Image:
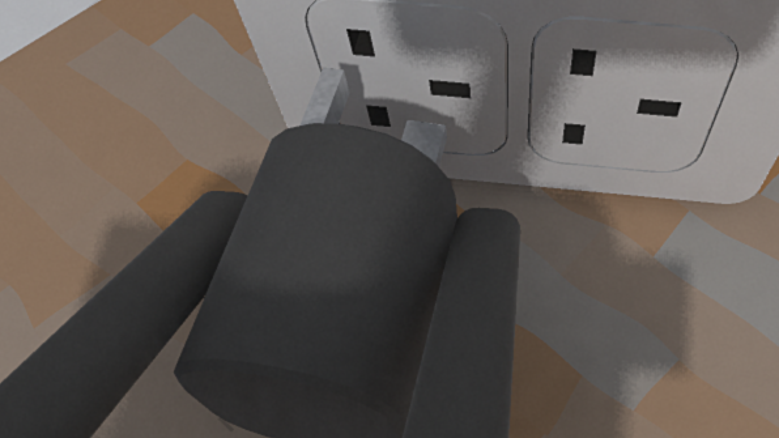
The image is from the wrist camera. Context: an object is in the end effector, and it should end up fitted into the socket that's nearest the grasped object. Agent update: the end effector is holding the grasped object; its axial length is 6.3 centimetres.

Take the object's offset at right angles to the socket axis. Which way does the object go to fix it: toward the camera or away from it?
Toward the camera, 2.9 mm.

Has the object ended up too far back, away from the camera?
Yes

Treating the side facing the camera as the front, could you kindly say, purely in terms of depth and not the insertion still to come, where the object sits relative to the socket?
Behind it

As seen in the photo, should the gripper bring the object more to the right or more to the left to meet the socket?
It should bring it more to the right.

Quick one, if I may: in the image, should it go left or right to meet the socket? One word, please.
right

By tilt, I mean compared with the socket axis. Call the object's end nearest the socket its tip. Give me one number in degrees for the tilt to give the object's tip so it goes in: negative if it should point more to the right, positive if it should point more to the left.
+3.0°

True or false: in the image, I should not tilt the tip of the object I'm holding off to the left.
False
